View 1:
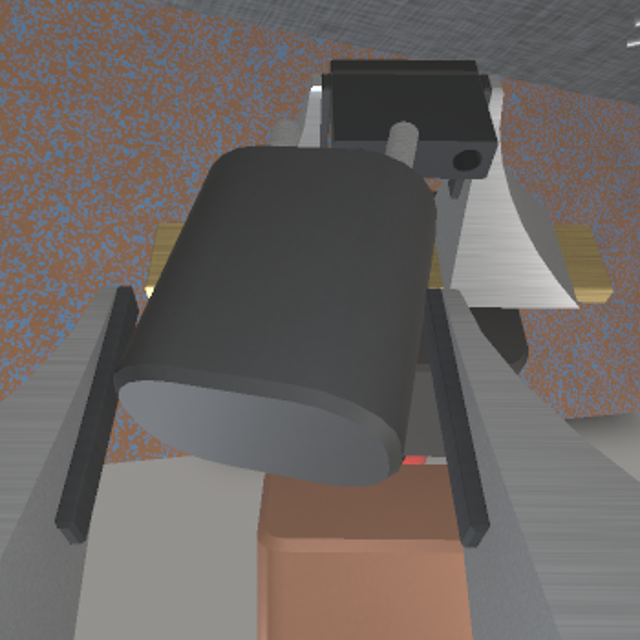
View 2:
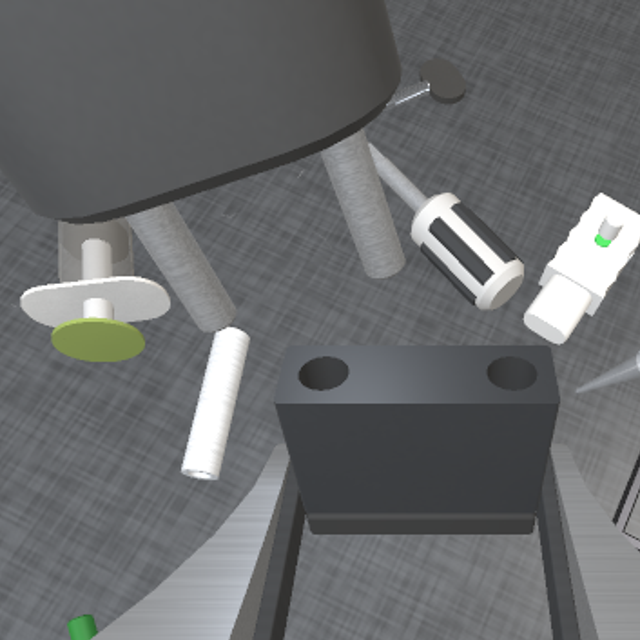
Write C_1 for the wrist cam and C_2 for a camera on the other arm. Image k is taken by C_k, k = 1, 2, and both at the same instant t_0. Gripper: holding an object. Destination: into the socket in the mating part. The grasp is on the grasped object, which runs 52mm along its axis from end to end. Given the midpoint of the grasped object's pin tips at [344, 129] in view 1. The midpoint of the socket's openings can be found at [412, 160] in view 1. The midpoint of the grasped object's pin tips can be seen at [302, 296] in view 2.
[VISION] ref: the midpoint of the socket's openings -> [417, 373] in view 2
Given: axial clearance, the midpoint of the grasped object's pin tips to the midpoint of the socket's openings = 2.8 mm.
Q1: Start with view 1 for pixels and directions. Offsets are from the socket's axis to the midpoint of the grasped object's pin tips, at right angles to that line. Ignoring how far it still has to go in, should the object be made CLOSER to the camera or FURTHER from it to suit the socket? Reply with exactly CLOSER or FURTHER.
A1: FURTHER

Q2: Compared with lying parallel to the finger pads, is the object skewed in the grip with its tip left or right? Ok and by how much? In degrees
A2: Right, 14°

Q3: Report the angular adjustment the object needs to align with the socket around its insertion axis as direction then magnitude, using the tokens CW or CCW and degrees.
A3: CW 10

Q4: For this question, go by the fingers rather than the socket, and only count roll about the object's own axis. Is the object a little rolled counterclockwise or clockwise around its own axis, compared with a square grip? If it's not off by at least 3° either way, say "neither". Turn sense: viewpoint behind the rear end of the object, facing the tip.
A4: Counterclockwise

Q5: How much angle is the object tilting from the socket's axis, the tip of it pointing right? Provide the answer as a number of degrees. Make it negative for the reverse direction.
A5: 13

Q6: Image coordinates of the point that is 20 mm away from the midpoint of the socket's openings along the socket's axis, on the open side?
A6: [426, 250]

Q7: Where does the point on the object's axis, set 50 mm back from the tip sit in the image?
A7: [258, 417]

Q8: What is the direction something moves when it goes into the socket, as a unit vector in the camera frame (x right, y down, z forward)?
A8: [0.01, -0.81, 0.59]

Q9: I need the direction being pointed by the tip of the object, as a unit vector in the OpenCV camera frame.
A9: [0.24, -0.78, 0.57]

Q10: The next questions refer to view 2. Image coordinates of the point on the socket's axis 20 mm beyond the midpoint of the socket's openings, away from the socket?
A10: [411, 177]

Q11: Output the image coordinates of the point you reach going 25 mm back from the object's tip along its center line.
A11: [175, 33]

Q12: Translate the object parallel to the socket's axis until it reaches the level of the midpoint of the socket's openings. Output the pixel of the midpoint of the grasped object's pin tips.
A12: [307, 317]

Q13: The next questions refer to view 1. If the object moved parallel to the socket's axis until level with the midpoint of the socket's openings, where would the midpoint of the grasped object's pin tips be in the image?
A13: [344, 118]
